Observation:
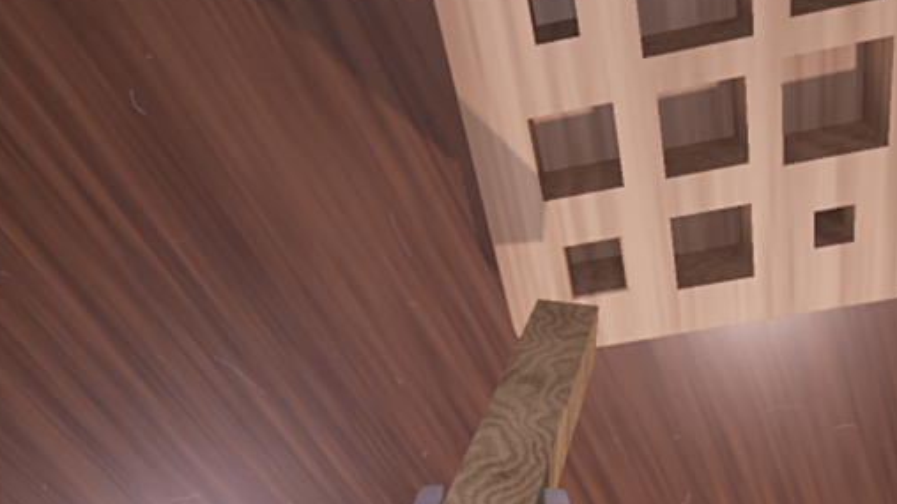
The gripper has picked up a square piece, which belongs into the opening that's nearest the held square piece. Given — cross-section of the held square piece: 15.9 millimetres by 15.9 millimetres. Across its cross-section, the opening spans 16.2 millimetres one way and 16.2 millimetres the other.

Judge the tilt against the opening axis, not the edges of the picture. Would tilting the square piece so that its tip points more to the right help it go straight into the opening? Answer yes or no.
no

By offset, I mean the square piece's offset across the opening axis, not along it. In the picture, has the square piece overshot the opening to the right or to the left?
It has overshot to the left.

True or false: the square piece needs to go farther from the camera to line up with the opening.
False

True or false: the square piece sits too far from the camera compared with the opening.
True

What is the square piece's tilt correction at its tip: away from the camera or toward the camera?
The tip needs 2.5° toward the camera.

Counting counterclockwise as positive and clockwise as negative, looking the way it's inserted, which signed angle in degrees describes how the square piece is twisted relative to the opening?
-12.5°

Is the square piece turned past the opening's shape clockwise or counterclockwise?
clockwise
